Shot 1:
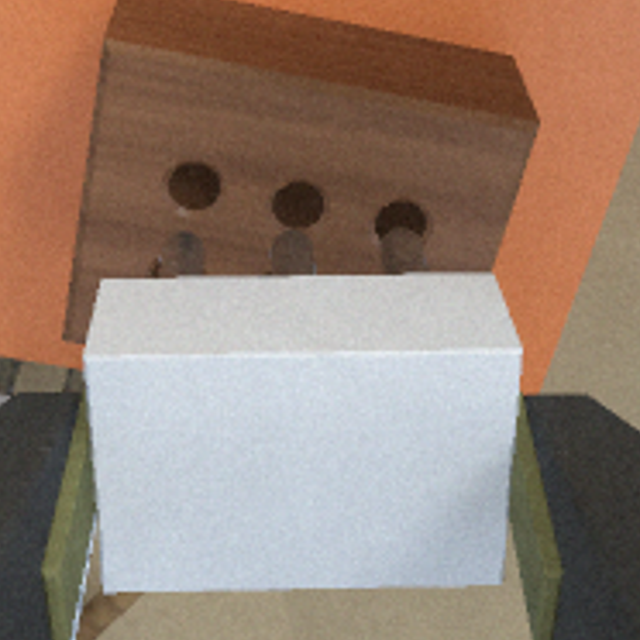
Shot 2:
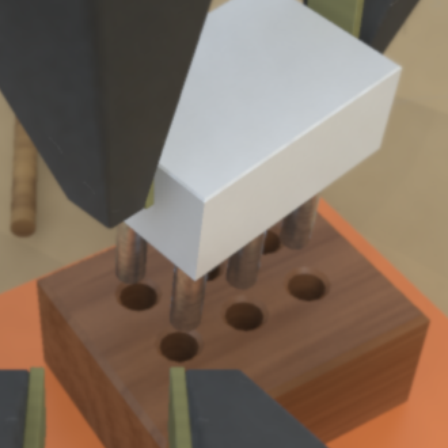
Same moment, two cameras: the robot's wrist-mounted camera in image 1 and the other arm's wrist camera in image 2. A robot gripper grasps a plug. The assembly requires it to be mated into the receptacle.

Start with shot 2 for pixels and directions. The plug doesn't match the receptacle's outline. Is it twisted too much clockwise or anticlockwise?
anticlockwise
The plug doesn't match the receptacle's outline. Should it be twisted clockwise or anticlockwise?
clockwise
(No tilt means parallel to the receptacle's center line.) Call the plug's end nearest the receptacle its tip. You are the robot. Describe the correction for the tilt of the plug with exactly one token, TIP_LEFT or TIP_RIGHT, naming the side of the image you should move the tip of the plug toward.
TIP_RIGHT
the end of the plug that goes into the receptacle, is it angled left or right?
left
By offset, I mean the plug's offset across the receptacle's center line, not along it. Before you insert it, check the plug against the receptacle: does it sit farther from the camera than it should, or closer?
Farther
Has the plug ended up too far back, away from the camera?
Yes
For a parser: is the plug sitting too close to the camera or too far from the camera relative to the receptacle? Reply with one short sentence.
It is too far from the camera.
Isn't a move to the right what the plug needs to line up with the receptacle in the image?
Yes
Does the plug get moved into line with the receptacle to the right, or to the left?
right
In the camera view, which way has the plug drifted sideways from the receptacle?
To the left
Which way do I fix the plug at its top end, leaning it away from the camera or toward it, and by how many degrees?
Away from the camera, 4°
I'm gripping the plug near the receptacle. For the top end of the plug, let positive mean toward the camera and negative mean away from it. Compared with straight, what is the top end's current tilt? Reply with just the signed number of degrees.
4
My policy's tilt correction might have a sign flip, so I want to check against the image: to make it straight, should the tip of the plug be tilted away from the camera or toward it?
The tip should be tilted toward the camera.
